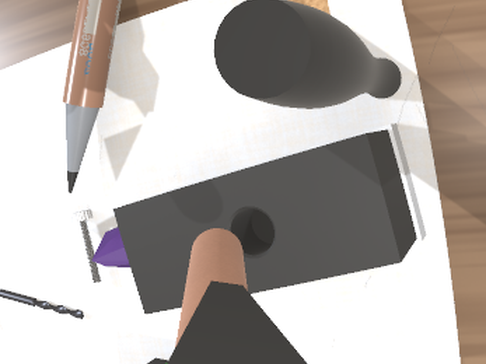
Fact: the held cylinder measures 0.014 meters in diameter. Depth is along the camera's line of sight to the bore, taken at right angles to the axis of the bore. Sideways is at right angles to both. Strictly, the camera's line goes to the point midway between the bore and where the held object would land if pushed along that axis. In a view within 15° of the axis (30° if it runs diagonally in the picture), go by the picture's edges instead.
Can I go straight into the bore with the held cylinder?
No. Swing the held cylinder's rear end 13° up in the image and 21° away from the camera, pivoting on its tip. Move the held cylinder 0.5 mm up in the image and 1.7 mm towards the camera. Then slide it straight in.
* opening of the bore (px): (251, 232)
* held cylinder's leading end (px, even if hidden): (217, 251)
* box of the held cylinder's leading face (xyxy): [198, 233, 235, 268]
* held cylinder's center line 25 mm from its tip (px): (216, 279)
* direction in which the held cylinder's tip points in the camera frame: [0.02, -0.25, 0.97]
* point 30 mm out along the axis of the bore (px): (208, 253)
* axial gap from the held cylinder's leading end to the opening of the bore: 21.9 mm
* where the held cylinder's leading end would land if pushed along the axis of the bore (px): (247, 236)
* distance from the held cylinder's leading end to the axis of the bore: 1.8 mm
